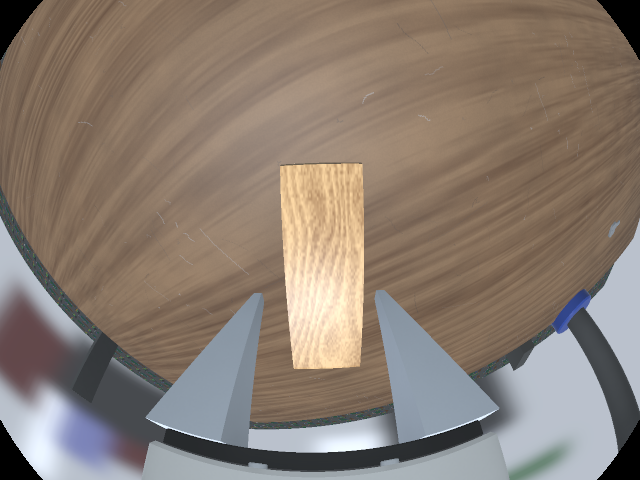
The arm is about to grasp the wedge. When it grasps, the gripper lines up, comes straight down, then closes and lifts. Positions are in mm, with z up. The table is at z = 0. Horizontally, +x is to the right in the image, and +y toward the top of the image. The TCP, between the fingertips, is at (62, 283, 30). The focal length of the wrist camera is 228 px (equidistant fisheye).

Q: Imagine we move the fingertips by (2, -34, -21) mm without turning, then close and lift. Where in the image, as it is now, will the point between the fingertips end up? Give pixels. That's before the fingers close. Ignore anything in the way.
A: (321, 309)

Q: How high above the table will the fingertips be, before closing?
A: 9 mm

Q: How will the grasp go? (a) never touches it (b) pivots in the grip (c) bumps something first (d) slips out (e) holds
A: e
